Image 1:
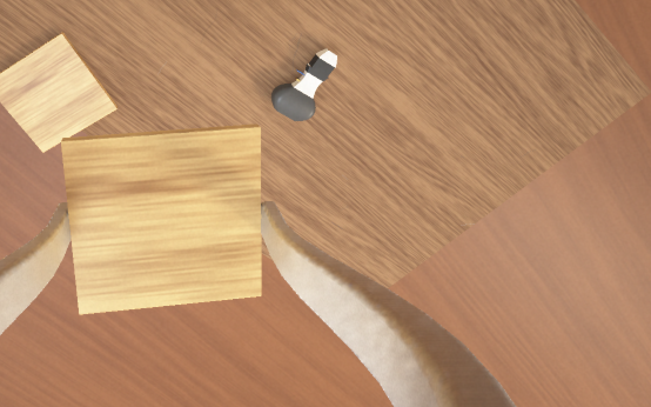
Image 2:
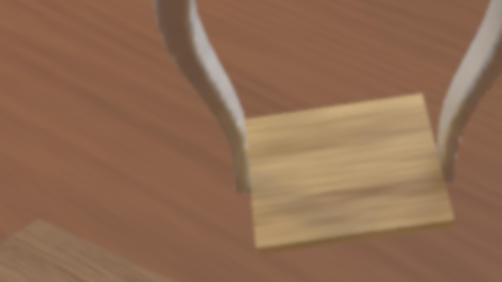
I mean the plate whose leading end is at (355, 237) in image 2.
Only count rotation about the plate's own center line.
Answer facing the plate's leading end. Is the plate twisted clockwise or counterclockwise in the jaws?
counterclockwise
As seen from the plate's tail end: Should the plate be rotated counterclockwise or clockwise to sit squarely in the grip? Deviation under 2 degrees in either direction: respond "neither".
counterclockwise
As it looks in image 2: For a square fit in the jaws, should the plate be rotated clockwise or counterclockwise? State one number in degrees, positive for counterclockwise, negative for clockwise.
-5.4
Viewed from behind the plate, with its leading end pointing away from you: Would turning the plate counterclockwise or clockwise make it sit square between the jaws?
counterclockwise
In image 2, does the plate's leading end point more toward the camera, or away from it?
toward
